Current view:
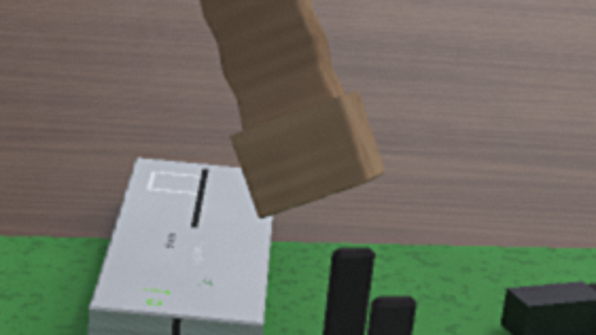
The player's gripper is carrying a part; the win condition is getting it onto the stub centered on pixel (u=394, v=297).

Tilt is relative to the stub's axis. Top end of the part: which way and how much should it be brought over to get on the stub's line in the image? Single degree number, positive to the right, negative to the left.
26°
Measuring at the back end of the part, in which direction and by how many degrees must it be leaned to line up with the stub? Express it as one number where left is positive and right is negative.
-26°
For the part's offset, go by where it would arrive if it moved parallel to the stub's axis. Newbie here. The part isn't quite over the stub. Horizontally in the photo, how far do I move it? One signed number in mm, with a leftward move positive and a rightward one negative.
-11.3 mm
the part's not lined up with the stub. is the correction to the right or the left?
to the right
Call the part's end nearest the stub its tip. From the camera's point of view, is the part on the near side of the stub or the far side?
The near side.
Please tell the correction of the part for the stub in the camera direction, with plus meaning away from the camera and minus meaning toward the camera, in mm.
+5.0 mm
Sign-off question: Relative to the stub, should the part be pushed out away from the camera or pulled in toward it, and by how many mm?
Out away from the camera, 5.0 mm
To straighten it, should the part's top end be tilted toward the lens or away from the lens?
Toward the lens, 17 degrees.
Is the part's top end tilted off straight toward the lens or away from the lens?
Away from the lens, 17 degrees.
